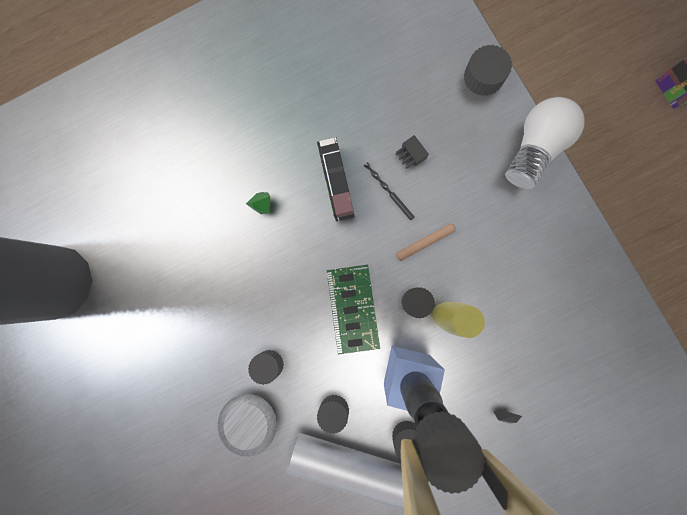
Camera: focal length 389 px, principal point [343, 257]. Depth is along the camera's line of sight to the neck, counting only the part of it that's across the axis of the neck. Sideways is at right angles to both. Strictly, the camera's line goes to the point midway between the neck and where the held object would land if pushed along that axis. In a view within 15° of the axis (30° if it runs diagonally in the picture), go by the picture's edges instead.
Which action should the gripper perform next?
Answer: Shift the held lid 0.001 m toward the viewer. Then guide it straight on.
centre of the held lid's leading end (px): [442, 440]
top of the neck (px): [432, 419]
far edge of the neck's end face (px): [440, 435]
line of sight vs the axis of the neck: 19°
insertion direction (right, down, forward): [0.06, 0.09, 0.99]
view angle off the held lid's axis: 22°
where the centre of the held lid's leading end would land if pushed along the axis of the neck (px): [432, 420]
